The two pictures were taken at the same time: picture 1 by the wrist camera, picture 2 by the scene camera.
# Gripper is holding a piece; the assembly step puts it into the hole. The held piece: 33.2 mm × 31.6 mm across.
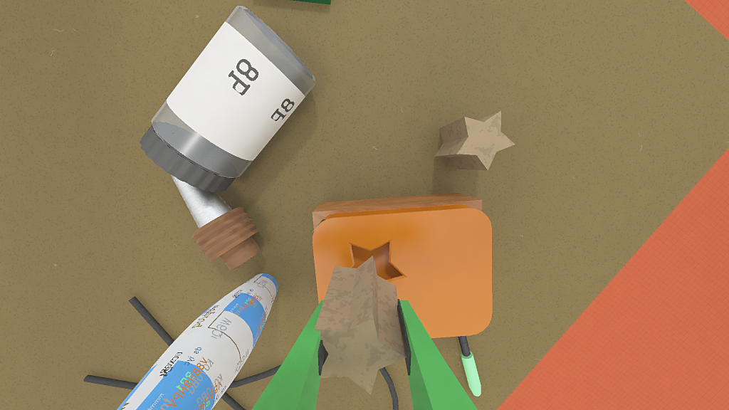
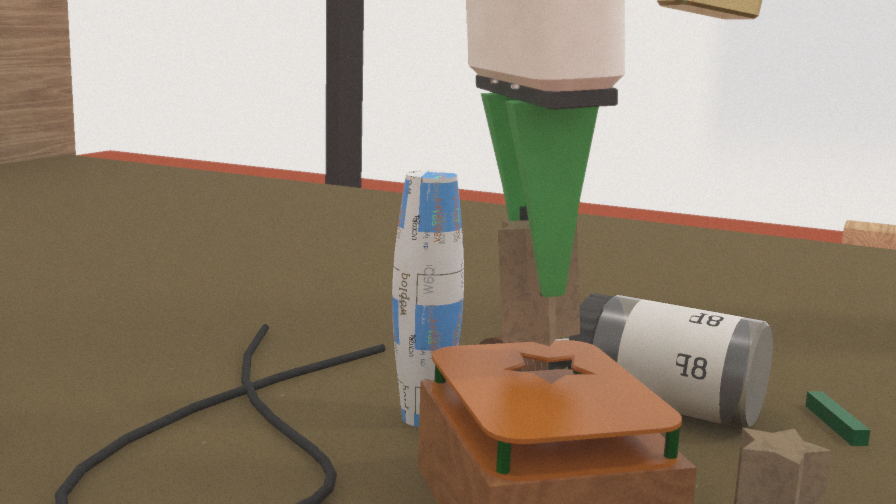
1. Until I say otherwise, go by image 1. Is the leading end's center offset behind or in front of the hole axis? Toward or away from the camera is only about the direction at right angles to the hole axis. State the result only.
Behind

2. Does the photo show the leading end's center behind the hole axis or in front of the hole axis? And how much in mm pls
Behind, 3.4 mm

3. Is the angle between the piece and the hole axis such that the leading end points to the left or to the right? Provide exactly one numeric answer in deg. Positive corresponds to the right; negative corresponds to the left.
3

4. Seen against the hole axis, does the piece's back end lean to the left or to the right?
Left

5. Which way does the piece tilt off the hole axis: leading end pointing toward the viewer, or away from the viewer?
Toward

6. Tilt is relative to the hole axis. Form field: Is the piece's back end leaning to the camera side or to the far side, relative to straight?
The back end leans 5° to the far side.

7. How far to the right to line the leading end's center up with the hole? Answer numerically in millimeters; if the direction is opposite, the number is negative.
5.8

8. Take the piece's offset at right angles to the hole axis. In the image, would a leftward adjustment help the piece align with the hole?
No

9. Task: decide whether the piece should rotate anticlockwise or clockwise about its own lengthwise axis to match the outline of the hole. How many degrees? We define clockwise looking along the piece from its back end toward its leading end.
Clockwise, 13 deg

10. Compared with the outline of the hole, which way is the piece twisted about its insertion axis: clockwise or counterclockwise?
It's twisted counterclockwise.
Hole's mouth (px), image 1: (372, 269)
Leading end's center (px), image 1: (362, 284)
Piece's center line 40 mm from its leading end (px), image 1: (357, 340)
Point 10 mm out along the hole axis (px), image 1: (372, 276)
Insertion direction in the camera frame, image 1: [-0.01, -0.15, 0.99]
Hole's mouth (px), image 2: (548, 366)
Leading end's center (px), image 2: (538, 334)
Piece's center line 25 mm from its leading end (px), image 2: (536, 276)
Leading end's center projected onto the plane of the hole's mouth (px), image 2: (536, 362)
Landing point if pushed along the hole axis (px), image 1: (362, 275)

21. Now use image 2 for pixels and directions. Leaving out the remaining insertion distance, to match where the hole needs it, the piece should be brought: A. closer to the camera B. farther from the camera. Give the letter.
A

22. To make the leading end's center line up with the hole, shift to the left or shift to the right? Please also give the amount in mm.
Right, 5.2 mm

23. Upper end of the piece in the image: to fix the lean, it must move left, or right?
right

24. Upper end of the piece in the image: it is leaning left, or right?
left
